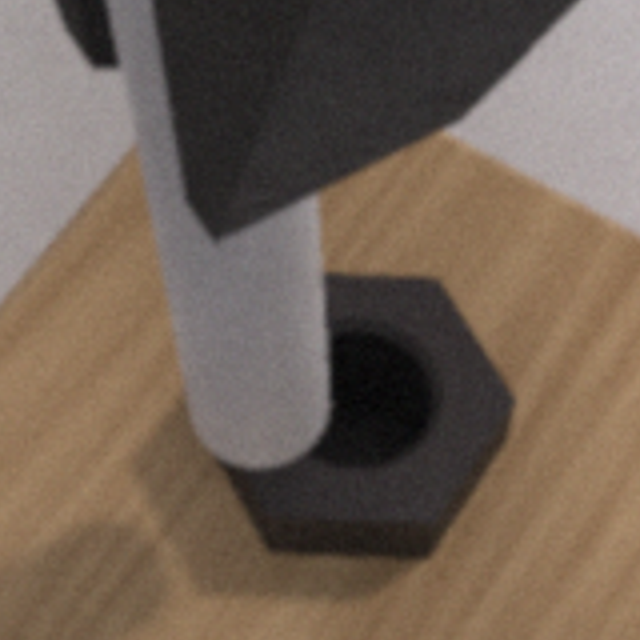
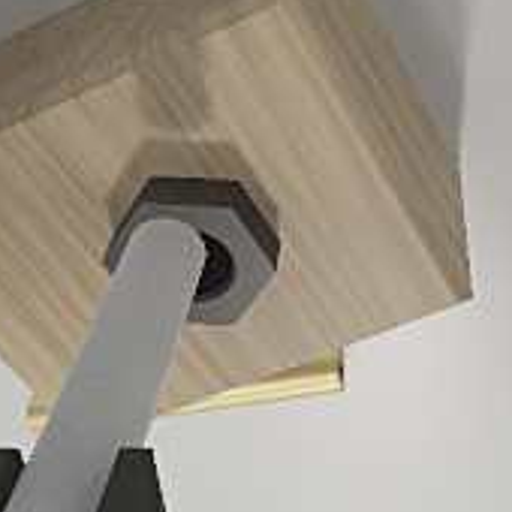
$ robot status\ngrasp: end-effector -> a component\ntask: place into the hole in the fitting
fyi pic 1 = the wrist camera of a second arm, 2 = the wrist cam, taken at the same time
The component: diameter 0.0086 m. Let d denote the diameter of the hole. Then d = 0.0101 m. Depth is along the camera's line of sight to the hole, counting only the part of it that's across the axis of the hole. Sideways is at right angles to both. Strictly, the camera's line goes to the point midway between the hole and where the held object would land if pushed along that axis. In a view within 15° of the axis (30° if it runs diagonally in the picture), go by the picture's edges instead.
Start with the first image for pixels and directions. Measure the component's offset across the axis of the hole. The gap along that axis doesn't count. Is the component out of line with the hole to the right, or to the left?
left
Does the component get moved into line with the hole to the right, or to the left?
right
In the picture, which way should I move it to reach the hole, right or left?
right
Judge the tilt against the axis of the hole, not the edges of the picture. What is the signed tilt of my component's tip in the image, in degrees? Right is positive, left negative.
2.4°
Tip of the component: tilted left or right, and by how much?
Right by 2.4°
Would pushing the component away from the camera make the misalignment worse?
No
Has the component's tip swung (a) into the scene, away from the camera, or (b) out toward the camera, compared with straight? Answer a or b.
a
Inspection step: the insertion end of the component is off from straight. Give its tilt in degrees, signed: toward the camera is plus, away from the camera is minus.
-2.7°
